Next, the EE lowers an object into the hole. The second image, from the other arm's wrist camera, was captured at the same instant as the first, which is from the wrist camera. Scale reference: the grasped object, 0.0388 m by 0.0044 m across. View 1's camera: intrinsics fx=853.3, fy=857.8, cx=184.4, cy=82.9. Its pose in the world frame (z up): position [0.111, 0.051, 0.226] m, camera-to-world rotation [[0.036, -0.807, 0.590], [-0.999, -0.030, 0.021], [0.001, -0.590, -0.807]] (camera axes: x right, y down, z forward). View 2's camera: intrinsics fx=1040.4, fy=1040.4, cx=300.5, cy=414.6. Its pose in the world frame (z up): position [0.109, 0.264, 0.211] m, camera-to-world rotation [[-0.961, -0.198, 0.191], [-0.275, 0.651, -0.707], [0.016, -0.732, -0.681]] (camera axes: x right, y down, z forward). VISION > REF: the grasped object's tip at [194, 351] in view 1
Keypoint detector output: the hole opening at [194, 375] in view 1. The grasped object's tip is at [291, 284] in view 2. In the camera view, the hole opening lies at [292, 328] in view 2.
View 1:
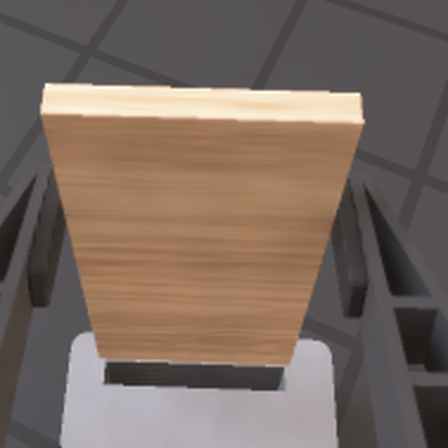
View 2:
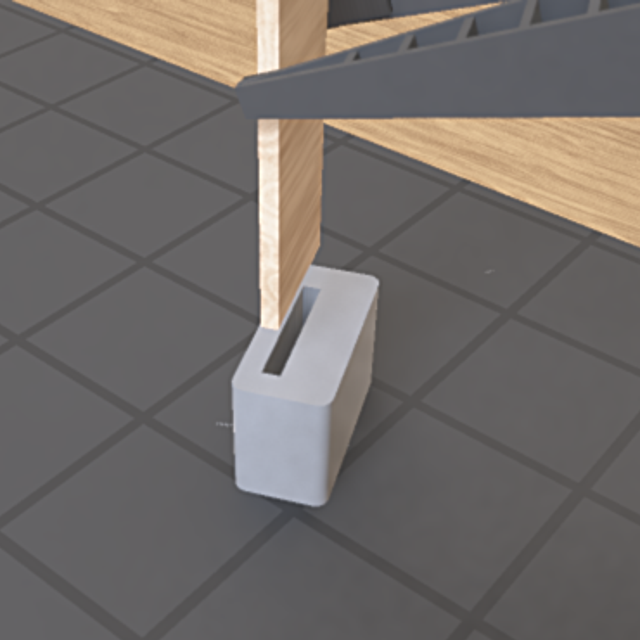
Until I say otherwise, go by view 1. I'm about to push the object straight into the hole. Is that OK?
Yes. It's lined up and straight, so push it straight in.
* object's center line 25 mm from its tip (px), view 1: [195, 305]
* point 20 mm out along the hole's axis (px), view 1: [195, 344]
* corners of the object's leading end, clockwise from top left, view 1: [101, 337], [288, 344], [289, 366], [99, 359]
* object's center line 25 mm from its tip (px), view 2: [292, 201]
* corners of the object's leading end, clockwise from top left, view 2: [303, 243], [319, 246], [278, 330], [261, 327]
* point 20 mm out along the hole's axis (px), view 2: [293, 267]
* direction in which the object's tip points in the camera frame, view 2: [-0.02, 0.73, 0.68]
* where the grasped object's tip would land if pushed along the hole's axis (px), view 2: [291, 329]
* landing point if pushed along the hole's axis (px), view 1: [193, 374]
